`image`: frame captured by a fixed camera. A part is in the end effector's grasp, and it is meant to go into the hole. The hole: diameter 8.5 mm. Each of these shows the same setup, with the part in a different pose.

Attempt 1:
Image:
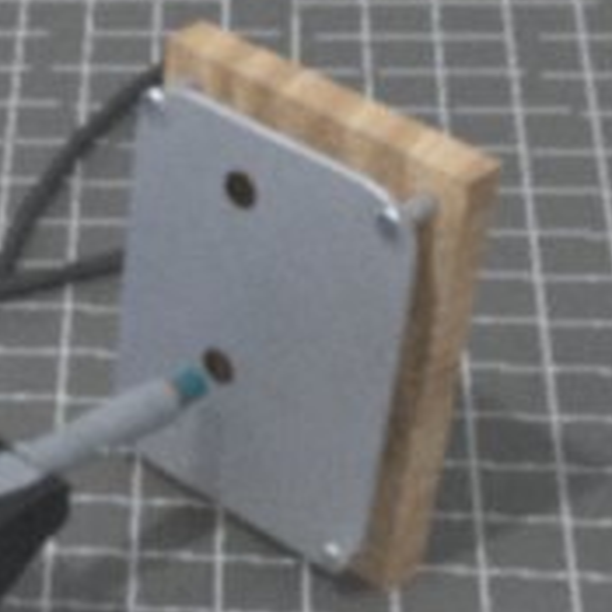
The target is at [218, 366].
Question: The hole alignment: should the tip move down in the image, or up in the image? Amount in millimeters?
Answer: up, 0.6 mm

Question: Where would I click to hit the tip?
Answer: [195, 383]

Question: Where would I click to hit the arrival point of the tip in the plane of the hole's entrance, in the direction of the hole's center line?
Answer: [216, 370]

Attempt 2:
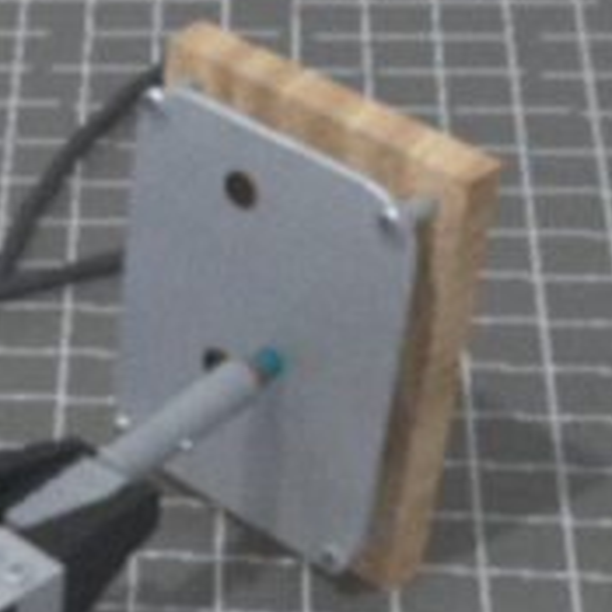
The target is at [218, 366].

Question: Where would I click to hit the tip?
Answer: [270, 360]

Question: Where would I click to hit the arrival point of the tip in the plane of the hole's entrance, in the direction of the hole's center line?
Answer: [271, 359]

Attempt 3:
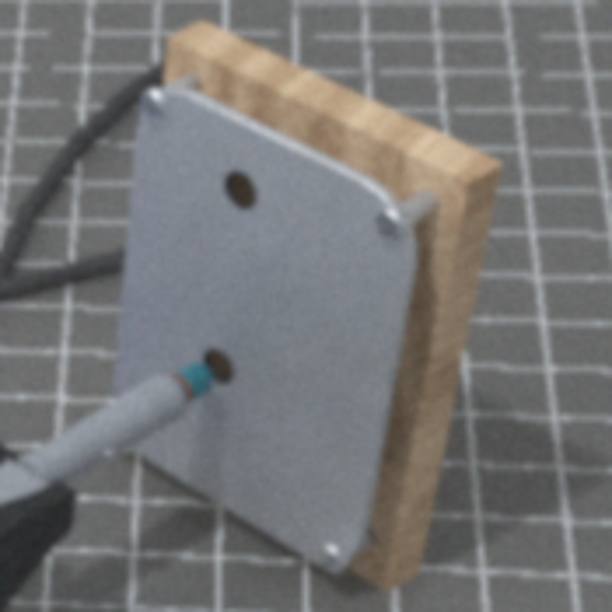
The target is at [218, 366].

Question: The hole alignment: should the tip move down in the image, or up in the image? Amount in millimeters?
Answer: 0.0 mm

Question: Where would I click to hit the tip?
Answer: [201, 376]

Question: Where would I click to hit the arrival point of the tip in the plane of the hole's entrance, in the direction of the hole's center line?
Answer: [218, 366]

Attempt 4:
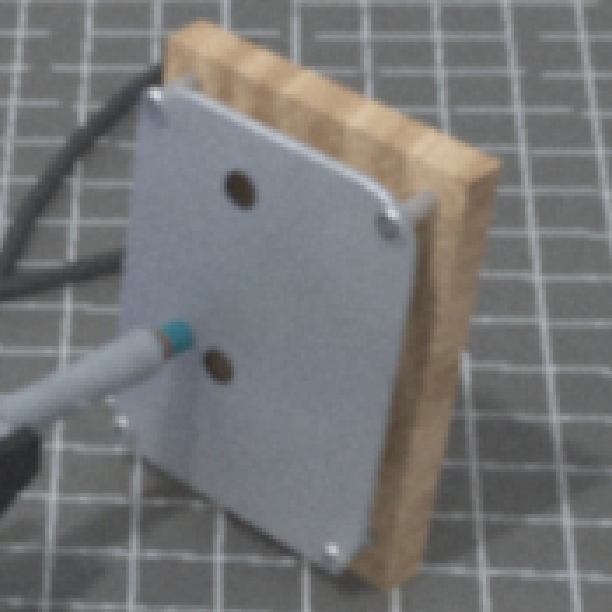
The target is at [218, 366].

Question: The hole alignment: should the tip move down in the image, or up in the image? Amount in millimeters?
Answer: down, 10.1 mm

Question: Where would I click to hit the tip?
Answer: [183, 333]

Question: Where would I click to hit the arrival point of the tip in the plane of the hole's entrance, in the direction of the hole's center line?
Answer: [193, 328]

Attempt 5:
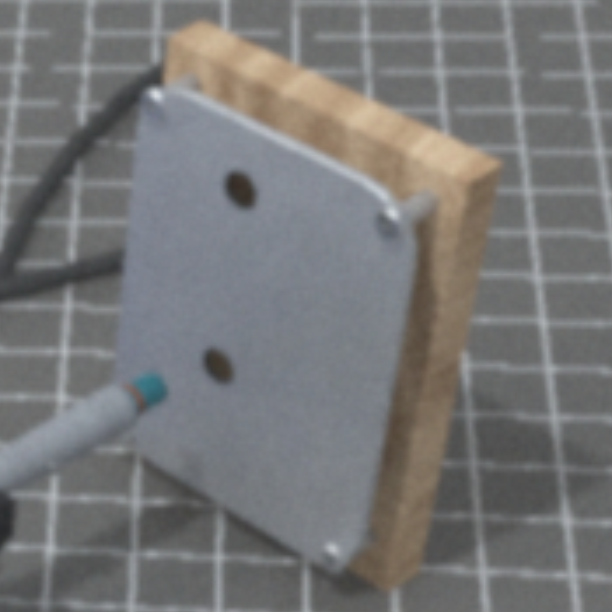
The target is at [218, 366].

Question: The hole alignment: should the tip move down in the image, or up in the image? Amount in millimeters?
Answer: down, 3.2 mm

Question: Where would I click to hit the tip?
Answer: [156, 386]

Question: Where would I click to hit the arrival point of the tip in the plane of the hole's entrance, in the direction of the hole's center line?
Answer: [204, 357]

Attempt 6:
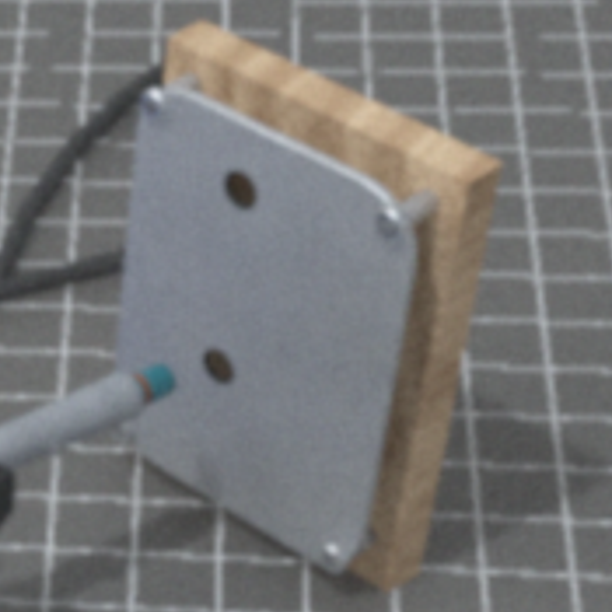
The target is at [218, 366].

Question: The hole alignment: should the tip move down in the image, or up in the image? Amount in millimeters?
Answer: down, 3.6 mm

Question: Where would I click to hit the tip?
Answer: [165, 378]

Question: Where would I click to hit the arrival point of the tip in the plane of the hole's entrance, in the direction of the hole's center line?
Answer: [223, 344]

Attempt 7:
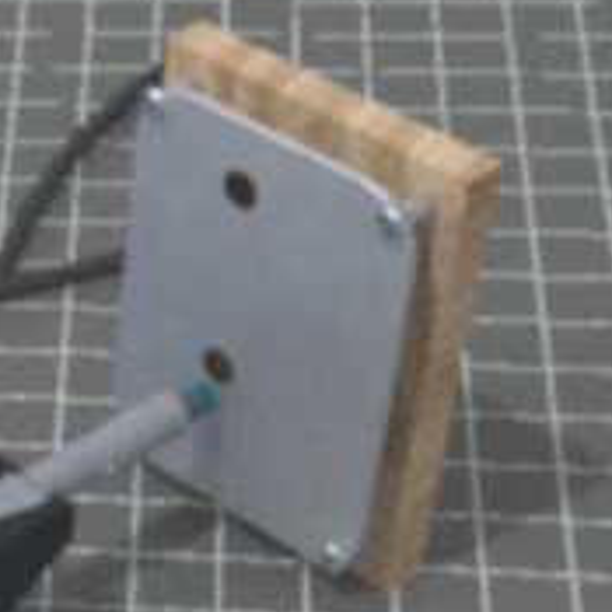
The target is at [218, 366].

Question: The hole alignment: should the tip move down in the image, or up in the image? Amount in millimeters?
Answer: up, 3.9 mm

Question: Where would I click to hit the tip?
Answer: [205, 394]

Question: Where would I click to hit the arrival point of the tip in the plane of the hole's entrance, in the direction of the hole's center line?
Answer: [214, 389]
